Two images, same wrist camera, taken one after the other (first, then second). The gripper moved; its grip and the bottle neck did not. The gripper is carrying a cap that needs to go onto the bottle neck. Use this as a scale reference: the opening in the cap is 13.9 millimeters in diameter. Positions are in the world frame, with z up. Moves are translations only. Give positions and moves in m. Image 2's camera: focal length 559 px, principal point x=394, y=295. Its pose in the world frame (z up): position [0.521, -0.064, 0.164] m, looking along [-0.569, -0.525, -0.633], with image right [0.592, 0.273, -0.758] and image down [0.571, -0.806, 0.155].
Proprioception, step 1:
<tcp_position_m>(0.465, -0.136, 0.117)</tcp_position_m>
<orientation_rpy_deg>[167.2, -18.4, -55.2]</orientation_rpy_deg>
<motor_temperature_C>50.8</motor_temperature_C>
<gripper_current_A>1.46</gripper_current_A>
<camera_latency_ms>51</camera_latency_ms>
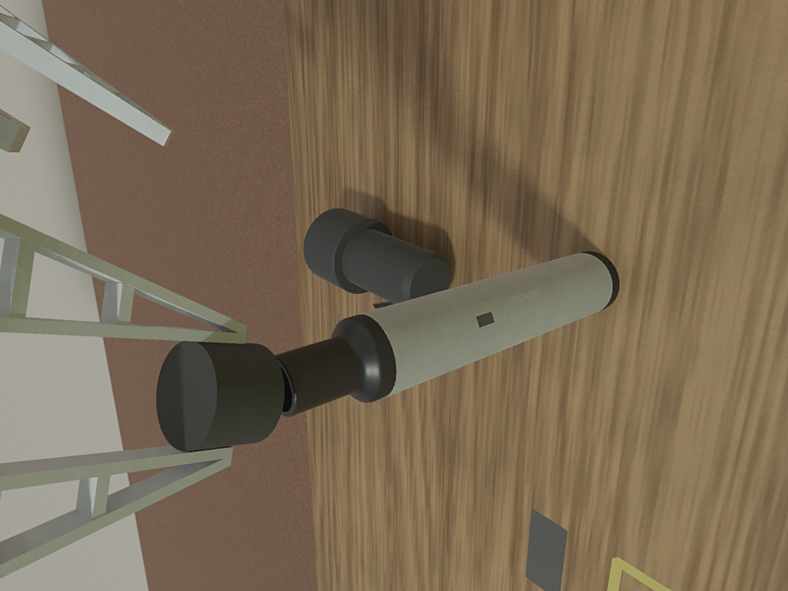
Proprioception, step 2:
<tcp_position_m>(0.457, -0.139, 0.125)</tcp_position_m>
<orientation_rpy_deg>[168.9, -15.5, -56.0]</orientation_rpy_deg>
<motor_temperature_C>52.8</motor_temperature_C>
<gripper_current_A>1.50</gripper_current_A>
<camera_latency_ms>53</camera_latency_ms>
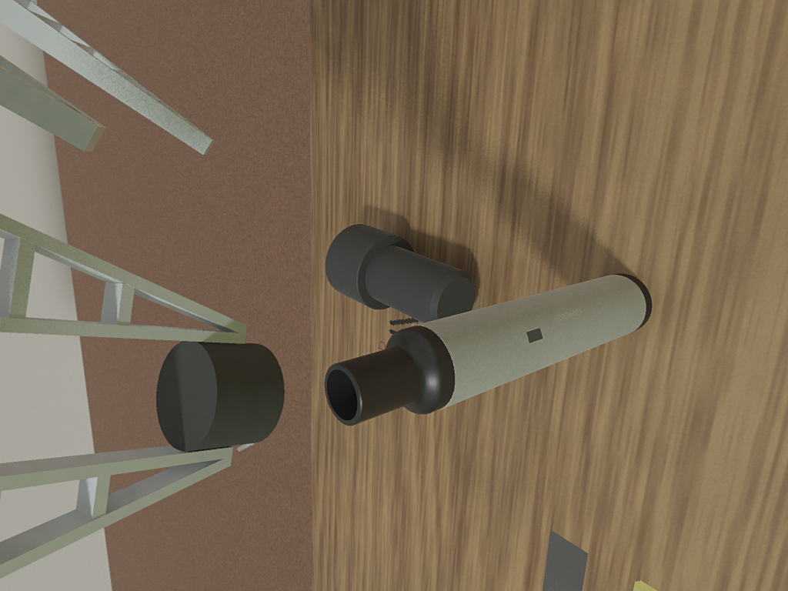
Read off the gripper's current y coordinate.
-0.139 m
